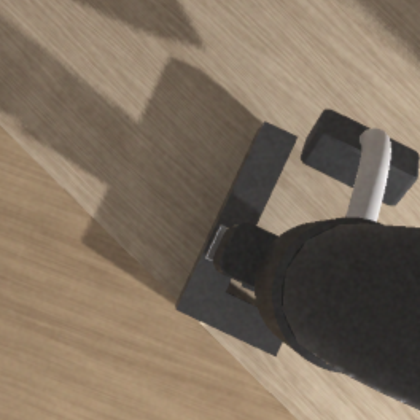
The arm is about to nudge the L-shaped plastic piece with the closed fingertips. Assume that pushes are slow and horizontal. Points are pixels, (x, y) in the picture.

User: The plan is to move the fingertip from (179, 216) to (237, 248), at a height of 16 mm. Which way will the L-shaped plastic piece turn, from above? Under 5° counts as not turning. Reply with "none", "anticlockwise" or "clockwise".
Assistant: none
